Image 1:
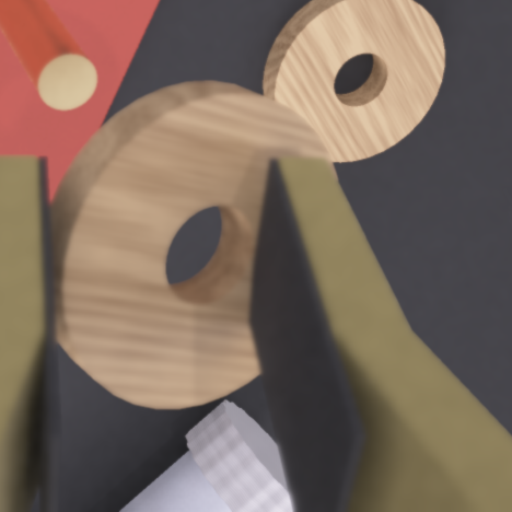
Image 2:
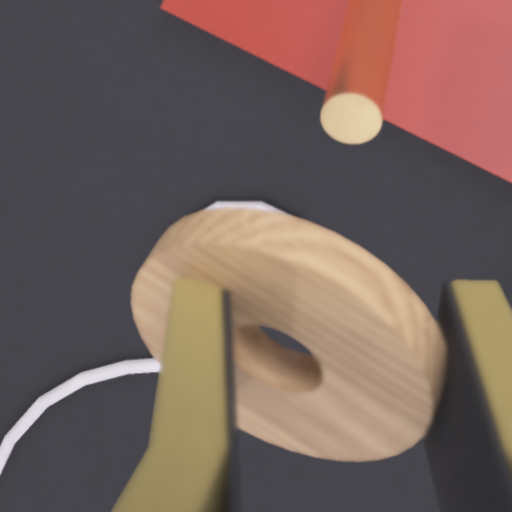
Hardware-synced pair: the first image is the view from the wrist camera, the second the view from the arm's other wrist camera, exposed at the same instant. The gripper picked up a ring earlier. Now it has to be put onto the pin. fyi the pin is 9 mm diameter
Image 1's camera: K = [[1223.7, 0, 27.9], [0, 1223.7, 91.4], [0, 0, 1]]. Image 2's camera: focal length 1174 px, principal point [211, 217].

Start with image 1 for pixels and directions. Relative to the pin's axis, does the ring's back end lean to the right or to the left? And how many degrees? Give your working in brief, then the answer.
Leading end at [180, 236]
10 mm back along its center line: [231, 268]
If it were straight, that would be at [212, 284]
The difference has a component of 19.8 px to the right
At about 8.63 px/mm, that's 19.8 / 8.63 = 2.3 mm
Its back end leans asin(2.3 / 10) = 13° that way, so its leading end points to the left
Answer: 13° right
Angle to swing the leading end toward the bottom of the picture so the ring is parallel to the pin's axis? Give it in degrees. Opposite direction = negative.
-8
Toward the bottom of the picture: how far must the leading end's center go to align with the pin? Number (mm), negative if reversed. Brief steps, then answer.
Leading end at [180, 236], pin at [67, 82]
Gap along the axis ≈ 43.1 mm
Pushed straight on, it lands at [78, 84]
Its miss has a component of 3.4 px toward the bottom of the picture
Scale that way ≈ 6.15 px/mm
Offset = 3.4 / 6.15 = 0.6 mm
Answer: -0.6
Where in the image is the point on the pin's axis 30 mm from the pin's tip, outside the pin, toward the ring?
[132, 180]
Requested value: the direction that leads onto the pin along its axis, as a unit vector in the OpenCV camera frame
[-0.24, -0.42, 0.88]
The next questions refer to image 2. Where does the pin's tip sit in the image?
[351, 118]
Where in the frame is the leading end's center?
[295, 321]
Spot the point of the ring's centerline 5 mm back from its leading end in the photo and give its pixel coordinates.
[278, 353]
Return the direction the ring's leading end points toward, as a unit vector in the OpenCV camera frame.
[0.42, -0.69, 0.59]
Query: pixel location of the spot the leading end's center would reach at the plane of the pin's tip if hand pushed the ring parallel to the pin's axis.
[340, 114]
